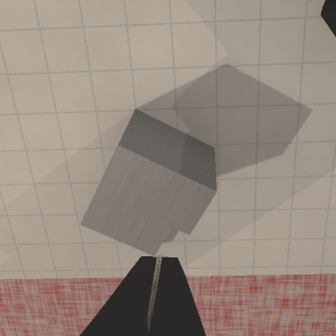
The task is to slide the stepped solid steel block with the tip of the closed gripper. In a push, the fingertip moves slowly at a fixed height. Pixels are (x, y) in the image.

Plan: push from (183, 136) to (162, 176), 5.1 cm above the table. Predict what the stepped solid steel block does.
It slides along with almost no turn.
